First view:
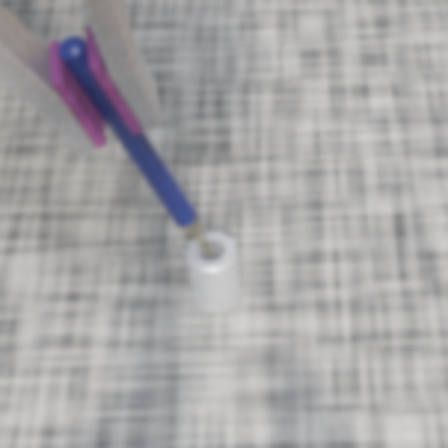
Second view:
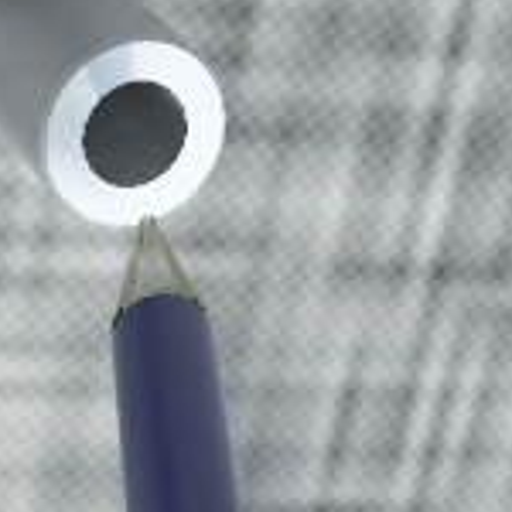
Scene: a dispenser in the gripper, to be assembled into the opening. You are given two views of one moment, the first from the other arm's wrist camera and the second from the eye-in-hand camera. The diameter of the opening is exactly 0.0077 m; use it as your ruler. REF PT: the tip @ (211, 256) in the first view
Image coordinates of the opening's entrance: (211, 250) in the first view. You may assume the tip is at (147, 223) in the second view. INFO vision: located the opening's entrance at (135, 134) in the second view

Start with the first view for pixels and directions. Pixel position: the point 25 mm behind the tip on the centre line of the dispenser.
(174, 200)

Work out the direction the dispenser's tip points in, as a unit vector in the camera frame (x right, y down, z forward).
[0.33, 0.52, 0.78]

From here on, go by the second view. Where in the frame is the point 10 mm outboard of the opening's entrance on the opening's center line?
(187, 187)

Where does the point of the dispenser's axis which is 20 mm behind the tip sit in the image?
(164, 355)

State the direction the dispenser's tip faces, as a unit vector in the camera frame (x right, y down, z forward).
[-0.01, -0.56, 0.83]

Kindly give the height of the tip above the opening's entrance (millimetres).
4 mm

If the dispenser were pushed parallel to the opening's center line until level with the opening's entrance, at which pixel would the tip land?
(130, 204)

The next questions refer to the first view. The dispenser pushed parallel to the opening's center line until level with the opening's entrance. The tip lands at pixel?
(212, 264)

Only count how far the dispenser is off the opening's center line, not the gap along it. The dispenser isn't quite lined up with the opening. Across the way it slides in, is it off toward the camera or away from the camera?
toward

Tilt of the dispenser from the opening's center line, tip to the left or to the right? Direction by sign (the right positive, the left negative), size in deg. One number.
17

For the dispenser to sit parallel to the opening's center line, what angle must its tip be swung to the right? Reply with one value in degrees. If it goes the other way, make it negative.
-17

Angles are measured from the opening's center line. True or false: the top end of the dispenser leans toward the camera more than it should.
True

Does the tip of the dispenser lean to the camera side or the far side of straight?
It leans to the far side, by 2°.
